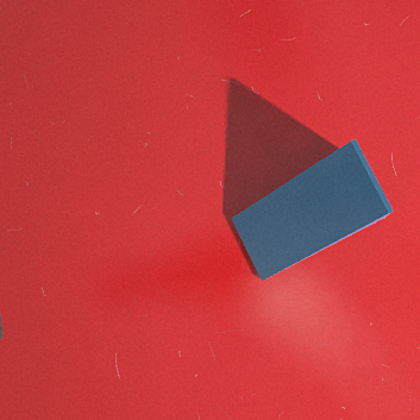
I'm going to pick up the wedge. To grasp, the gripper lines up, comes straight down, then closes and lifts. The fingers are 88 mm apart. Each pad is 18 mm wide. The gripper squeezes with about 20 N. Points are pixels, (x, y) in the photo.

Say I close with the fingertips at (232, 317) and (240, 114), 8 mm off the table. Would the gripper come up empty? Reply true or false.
true
